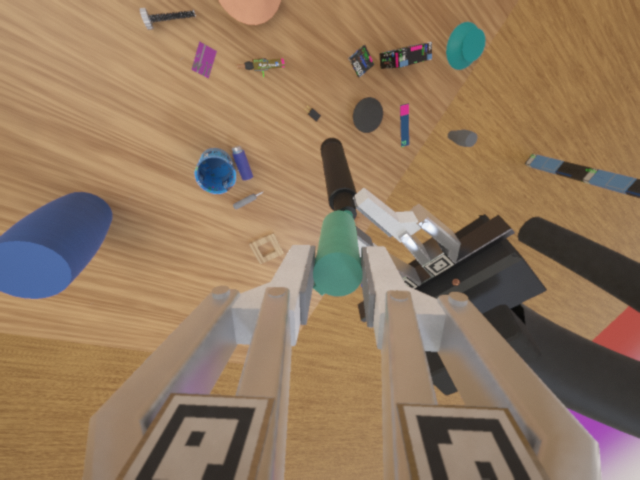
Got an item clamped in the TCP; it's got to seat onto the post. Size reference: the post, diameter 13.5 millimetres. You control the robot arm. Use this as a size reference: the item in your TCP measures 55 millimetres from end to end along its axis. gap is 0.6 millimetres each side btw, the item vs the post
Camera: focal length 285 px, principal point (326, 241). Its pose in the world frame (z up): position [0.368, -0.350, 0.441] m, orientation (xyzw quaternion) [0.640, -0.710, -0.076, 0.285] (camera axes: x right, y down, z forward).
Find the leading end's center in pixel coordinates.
(338, 226)
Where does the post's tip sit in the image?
(348, 225)
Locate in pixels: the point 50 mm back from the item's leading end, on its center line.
(337, 268)
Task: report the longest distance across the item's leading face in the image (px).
33 px
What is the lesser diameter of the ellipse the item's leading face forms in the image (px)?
31 px
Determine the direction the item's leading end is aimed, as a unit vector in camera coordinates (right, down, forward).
[0.05, -0.37, 0.93]
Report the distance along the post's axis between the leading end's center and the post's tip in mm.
4 mm
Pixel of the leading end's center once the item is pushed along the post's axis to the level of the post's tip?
(337, 222)
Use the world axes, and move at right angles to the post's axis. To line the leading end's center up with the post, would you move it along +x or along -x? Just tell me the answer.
-x
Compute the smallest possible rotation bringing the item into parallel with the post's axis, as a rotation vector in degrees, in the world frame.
[7, -18, 6]
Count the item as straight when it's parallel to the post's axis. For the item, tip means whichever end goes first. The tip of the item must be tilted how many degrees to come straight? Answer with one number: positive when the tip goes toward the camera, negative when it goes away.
+20°
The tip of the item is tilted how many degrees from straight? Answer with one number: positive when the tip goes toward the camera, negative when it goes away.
-20°
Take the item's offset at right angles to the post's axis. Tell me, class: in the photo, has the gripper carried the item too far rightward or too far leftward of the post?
It has carried it too far leftward.
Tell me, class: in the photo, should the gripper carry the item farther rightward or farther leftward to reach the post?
It should carry it farther rightward.
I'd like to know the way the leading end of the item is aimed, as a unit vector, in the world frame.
[-0.15, -0.35, -0.93]
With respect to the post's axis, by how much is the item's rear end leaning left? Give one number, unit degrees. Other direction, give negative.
3
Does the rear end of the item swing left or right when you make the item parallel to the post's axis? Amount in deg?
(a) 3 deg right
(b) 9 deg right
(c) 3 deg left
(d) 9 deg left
a
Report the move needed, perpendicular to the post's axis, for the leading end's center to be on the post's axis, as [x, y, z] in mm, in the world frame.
[-2.5, -6.2, 1.0]
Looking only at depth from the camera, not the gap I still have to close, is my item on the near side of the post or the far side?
It's on the near side.
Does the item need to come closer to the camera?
No.
